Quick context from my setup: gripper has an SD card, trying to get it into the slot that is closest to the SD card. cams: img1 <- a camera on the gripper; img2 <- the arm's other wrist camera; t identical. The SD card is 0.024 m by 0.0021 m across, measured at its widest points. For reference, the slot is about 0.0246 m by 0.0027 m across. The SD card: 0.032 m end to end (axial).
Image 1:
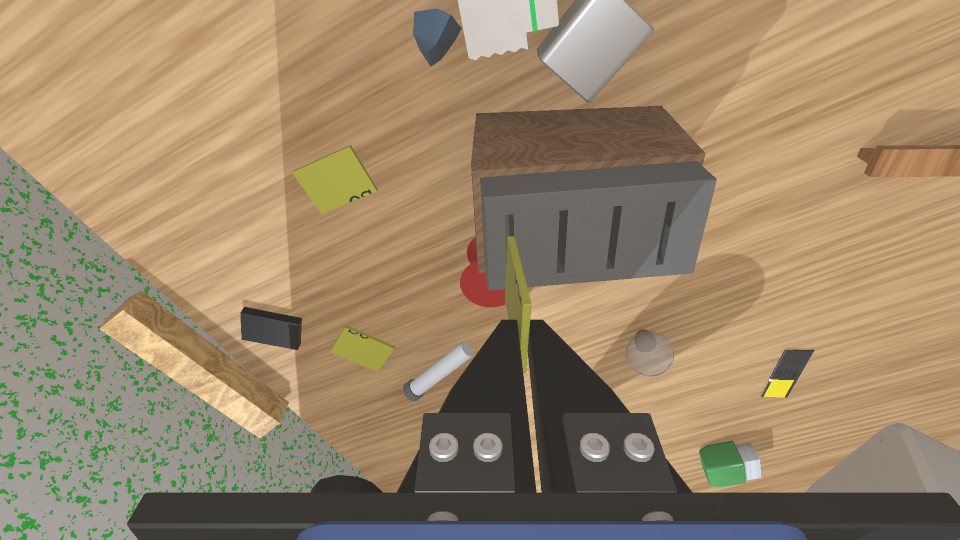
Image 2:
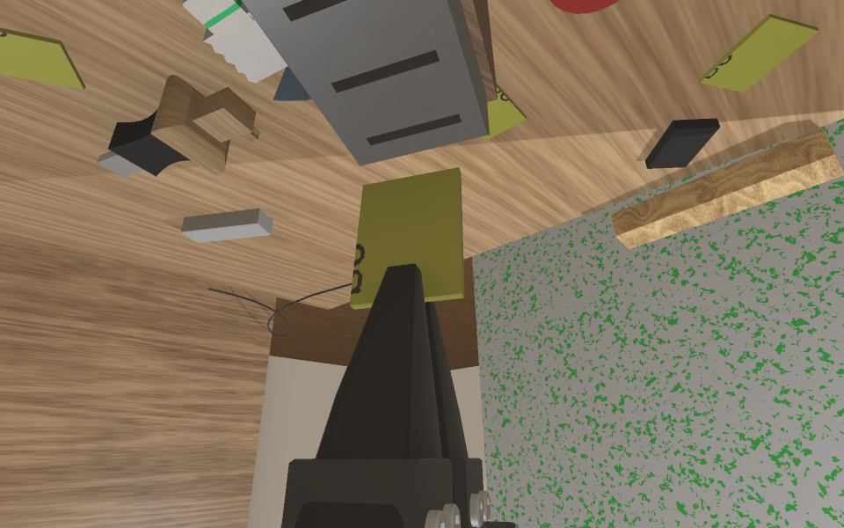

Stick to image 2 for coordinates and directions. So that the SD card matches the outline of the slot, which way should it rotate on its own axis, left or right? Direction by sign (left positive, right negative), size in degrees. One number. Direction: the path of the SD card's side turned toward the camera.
3

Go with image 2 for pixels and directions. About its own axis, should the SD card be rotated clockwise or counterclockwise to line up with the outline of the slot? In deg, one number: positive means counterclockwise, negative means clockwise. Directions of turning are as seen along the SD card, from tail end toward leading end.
3

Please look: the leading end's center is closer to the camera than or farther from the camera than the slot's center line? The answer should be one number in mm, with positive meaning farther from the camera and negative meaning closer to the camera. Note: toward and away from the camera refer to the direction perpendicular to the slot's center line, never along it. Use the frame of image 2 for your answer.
2.0

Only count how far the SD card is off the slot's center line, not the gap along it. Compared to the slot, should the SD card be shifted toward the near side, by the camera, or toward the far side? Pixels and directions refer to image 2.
Toward the near side, 2.0 mm.
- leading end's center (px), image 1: [509, 269]
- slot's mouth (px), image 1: [509, 247]
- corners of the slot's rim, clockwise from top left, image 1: [505, 214], [513, 214], [514, 276], [506, 277]
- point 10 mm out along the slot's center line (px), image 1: [513, 264]
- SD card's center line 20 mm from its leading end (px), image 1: [518, 311]
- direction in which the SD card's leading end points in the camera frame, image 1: [-0.07, -0.57, 0.82]
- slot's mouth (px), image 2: [412, 130]
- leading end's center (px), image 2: [410, 178]
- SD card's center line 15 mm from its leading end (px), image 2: [408, 231]
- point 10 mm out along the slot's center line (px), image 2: [411, 160]
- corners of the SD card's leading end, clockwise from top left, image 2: [362, 184], [459, 166], [461, 172], [366, 189]
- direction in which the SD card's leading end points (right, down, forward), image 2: [0.02, -0.88, 0.48]
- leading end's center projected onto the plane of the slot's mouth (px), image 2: [412, 136]
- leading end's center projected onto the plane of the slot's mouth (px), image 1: [504, 245]
